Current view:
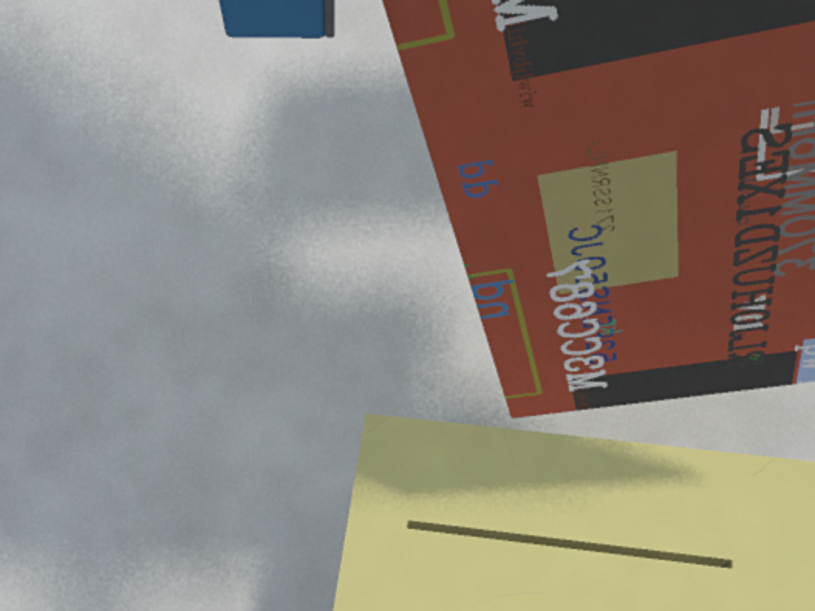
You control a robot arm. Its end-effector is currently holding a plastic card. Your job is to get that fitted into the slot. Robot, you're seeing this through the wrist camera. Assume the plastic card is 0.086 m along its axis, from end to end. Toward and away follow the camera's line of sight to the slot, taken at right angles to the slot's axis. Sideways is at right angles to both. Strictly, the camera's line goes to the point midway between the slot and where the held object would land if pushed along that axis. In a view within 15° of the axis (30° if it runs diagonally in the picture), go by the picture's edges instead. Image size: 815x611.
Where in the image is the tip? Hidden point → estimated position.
[728, 390]
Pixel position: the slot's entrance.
[565, 543]
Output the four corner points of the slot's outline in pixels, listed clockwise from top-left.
[411, 520], [727, 559], [727, 568], [410, 528]
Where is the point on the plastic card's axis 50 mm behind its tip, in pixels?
[746, 118]
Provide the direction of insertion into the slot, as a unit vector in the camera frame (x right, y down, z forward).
[0.08, 0.51, 0.86]
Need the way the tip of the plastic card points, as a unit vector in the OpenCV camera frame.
[0.29, 0.48, 0.83]
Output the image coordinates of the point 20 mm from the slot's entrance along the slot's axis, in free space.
[580, 495]
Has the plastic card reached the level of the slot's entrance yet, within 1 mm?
no
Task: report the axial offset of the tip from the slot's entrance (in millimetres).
55.7 mm
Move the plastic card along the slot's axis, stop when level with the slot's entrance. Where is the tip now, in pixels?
[647, 553]
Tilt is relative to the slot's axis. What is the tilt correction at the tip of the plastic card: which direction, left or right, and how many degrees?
Left, 10°
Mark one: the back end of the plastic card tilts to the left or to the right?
left
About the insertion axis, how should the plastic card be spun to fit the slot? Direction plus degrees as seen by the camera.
CW 9°
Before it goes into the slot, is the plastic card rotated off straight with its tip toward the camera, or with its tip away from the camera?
It's rotated with its tip away from the camera.
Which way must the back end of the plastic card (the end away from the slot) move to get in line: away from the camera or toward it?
Away from the camera
